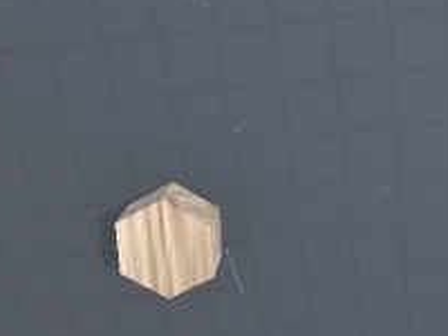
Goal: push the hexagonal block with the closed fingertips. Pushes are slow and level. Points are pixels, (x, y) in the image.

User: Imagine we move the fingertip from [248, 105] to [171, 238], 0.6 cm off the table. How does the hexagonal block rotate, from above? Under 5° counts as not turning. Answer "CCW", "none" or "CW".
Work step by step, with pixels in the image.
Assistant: In the image, it goes mostly down.
The center of mass is at [170, 240]. Projected to the push's height, it's at [172, 236].
The push's line passes through the center of mass.
Pushing down, through the center of mass, slides it with almost no turn.
Answer: none
